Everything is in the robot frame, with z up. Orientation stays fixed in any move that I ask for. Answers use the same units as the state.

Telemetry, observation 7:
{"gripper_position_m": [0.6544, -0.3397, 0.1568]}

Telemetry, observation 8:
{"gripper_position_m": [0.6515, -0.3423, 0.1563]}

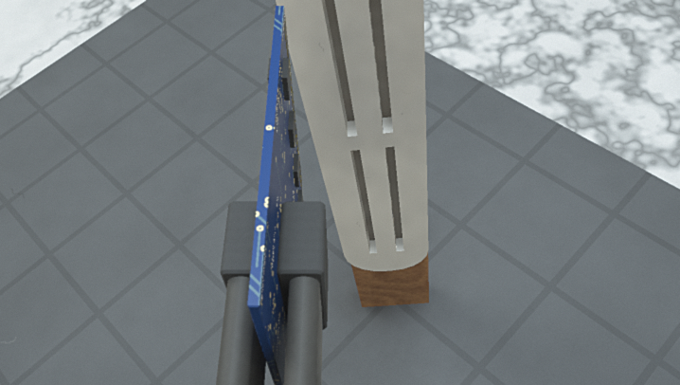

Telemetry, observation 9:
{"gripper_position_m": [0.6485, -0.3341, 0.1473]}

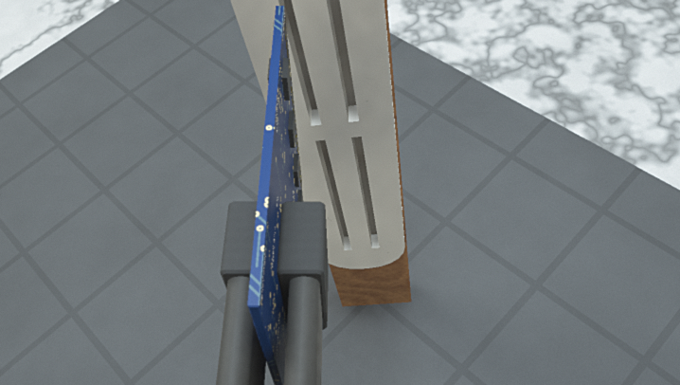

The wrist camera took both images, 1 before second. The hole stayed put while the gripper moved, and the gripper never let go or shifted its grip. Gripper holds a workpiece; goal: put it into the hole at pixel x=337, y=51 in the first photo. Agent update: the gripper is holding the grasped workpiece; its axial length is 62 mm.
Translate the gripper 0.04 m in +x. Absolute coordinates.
[0.6885, -0.3341, 0.1473]
